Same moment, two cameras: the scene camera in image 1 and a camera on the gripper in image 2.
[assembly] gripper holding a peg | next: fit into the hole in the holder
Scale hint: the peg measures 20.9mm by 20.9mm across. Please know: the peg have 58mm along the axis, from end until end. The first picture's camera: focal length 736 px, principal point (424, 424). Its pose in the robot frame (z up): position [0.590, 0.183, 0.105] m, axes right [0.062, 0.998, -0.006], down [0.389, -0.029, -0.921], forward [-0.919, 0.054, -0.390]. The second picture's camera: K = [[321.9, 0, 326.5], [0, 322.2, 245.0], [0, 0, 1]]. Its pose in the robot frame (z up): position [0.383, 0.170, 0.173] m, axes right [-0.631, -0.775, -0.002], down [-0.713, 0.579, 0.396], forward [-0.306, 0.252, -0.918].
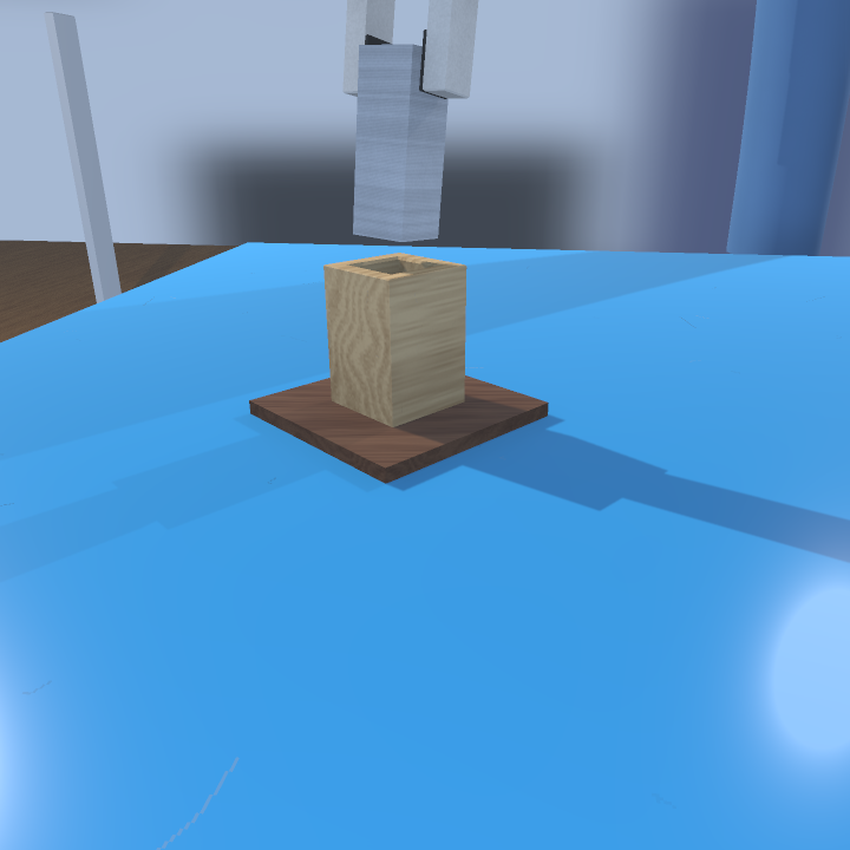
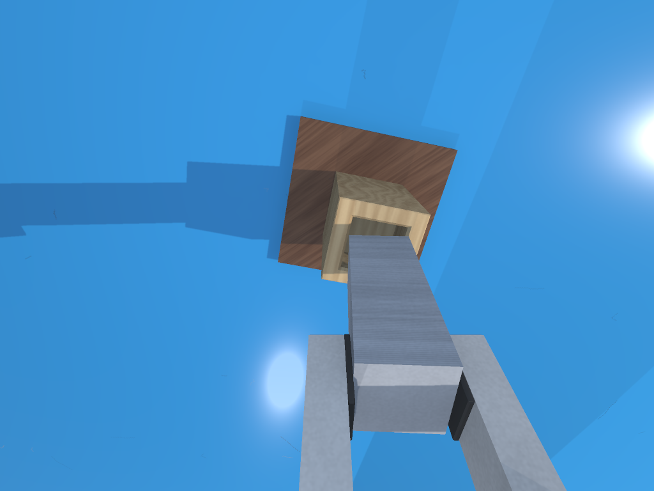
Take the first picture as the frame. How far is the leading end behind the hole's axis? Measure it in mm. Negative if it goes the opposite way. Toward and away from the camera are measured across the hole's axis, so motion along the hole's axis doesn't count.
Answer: 0.6
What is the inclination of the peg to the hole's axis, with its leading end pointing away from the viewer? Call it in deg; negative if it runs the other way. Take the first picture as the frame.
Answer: -2
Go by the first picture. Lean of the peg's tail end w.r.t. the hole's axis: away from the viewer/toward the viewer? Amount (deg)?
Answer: Away, 2 degrees
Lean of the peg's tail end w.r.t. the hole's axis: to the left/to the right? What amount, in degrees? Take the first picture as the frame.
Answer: Right, 4 degrees
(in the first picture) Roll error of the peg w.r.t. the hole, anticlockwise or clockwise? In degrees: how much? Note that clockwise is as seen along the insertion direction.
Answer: Anticlockwise, 11 degrees
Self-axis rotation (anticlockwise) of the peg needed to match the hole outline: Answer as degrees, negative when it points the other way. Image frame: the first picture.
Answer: -11
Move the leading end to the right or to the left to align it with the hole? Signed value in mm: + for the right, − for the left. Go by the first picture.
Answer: -0.6
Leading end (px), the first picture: (395, 236)
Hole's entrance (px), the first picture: (394, 264)
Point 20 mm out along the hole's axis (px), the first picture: (393, 205)
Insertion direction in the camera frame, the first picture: [0.01, 0.92, 0.39]
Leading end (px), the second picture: (376, 261)
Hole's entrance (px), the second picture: (373, 248)
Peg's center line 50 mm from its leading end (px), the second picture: (397, 370)
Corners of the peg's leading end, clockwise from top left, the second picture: (349, 235), (408, 236), (402, 285), (347, 284)
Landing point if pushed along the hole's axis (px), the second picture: (373, 250)
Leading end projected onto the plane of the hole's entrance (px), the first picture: (396, 264)
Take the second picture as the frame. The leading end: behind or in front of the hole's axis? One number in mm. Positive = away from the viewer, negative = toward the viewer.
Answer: 0.8
